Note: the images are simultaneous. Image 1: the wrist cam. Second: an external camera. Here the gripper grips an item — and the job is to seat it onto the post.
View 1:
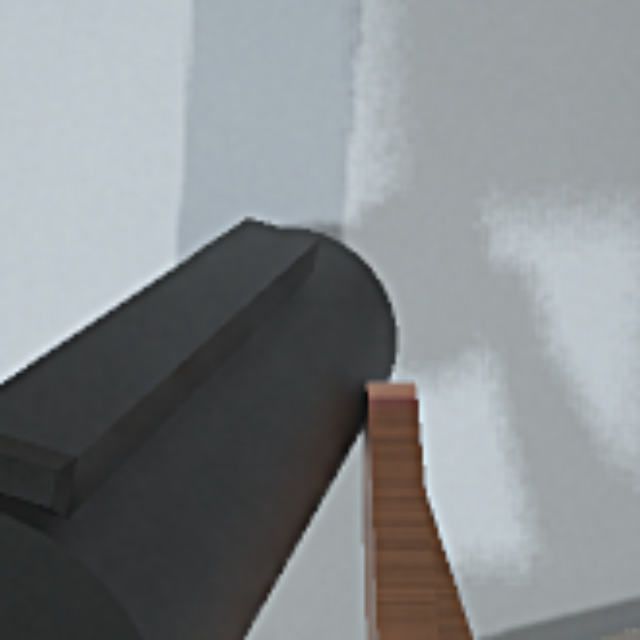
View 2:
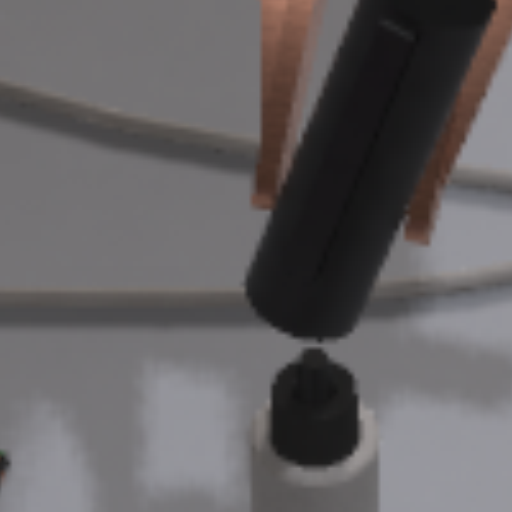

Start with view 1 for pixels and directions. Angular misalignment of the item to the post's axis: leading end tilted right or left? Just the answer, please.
Right

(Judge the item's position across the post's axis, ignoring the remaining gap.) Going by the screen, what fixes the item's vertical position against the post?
Bring it lower

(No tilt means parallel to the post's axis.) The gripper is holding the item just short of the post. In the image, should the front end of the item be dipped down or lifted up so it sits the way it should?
down

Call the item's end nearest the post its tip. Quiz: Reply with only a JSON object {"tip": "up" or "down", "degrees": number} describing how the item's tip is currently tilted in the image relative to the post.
{"tip": "up", "degrees": 7}

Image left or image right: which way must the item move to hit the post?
Image left

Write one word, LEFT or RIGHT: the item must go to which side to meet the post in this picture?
LEFT

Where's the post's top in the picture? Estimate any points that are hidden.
(271, 363)

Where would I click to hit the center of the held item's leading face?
(289, 335)

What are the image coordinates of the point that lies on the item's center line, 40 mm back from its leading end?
(104, 540)

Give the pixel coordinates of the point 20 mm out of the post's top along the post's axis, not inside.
(283, 402)

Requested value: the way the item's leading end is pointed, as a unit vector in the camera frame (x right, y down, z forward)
[0.22, -0.34, 0.91]

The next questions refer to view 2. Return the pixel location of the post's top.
(314, 357)

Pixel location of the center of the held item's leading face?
(301, 299)

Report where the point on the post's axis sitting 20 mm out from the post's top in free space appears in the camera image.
(314, 256)

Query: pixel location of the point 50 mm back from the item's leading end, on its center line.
(419, 21)

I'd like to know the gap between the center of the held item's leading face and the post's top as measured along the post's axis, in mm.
15.8 mm

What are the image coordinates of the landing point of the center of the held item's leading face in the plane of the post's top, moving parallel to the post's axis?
(302, 379)

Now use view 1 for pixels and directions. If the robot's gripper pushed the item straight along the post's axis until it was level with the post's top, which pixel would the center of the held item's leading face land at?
(278, 313)
